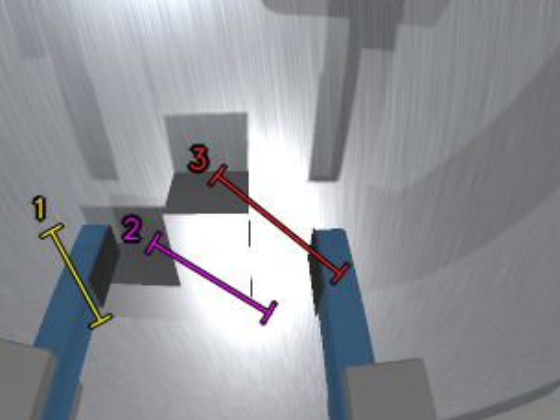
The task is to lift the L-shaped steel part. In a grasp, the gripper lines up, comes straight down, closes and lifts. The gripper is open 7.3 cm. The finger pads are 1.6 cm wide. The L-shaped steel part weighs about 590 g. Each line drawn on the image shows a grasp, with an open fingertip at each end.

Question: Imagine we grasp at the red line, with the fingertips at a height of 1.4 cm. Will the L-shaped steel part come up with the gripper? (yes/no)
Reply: no
